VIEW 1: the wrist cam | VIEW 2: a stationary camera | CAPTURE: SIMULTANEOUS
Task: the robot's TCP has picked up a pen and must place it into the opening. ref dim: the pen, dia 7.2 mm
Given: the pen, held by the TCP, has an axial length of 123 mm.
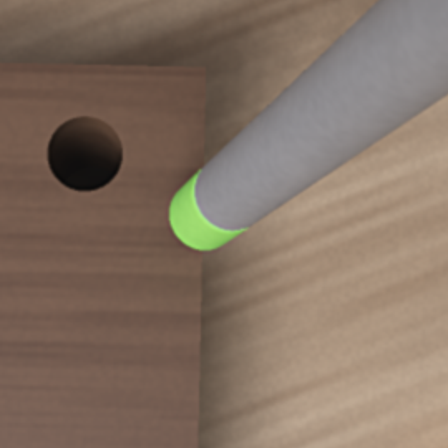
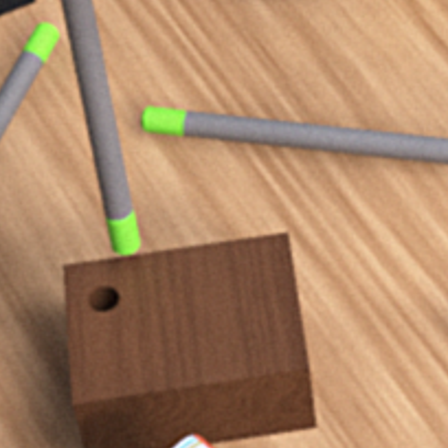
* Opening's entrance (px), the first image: [84, 154]
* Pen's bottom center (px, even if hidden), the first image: [202, 216]
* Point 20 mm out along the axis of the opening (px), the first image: [76, 105]
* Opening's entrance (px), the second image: [103, 299]
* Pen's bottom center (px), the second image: [126, 247]
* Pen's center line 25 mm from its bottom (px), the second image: [111, 172]
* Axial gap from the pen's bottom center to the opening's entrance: 3 mm
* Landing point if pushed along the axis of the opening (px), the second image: [127, 256]
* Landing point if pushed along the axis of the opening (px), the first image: [200, 222]
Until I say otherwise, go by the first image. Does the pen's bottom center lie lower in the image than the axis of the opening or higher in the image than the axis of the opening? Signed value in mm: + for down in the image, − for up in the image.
7
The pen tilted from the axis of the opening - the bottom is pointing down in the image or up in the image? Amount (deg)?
0°
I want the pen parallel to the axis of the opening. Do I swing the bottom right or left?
Right
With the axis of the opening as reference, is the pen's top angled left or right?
Right
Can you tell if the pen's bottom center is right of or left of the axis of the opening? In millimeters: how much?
12 mm right
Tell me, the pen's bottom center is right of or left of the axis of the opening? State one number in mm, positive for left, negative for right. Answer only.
-12
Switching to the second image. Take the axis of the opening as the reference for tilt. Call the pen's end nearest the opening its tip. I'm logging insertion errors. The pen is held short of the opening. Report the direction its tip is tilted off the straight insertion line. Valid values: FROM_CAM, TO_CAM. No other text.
TO_CAM
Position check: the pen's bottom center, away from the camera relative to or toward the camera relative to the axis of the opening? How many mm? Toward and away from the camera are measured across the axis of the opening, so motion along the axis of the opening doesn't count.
12 mm away
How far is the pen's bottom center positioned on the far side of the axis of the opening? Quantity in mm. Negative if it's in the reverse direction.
12
